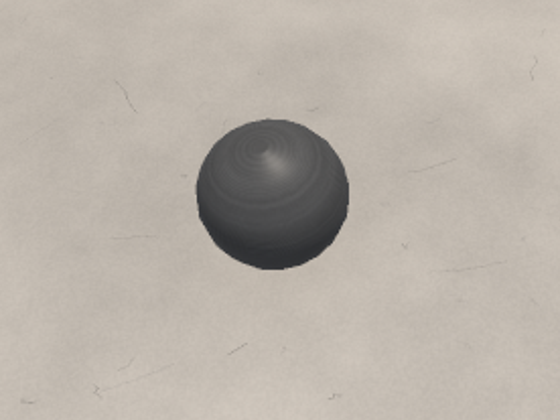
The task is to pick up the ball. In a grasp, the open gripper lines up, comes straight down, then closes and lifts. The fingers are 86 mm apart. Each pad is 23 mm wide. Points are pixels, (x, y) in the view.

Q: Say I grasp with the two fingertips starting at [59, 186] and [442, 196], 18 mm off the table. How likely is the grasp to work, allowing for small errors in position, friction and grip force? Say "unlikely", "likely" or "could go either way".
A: likely
